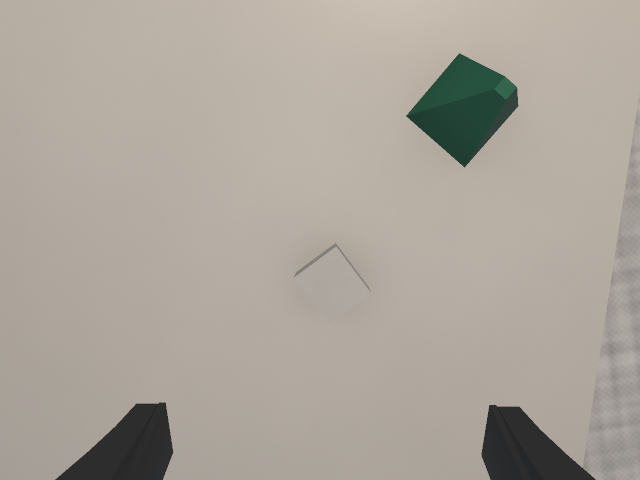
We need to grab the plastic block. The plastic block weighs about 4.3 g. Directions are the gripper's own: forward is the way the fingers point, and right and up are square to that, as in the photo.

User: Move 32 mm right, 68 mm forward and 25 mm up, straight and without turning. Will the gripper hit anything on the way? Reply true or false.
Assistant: false

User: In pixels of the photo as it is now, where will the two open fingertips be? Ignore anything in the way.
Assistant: (306, 235) and (524, 236)

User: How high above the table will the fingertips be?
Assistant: 20 mm

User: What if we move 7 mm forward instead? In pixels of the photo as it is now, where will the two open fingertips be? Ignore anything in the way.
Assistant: (177, 407) and (475, 409)
